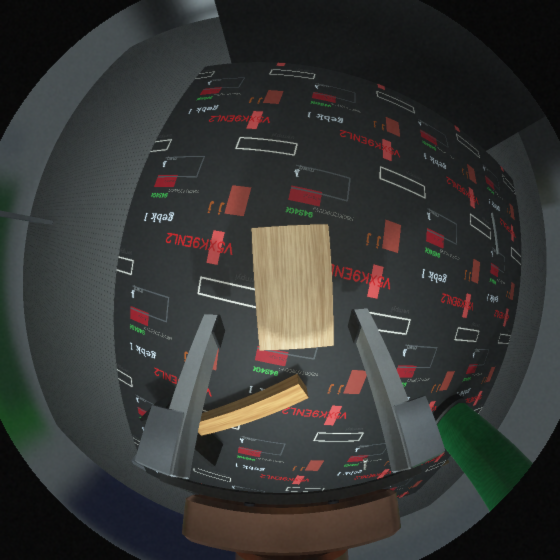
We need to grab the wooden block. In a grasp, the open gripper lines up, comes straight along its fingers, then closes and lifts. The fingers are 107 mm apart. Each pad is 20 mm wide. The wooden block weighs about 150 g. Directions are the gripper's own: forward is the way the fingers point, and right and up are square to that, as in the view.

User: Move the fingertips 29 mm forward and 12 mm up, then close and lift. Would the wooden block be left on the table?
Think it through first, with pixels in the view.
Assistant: Open fingertips: (227, 291) and (342, 287)
Their height above the table: 21 mm
Way in: clear.
The fingers overlap it by 24 mm from their tips.
Width at the pads: 63 mm
Once gripped, the pads press on it head-on.
Weight: about 150 g
Center of mass: (293, 287)
The pads can hold that.
Answer: No
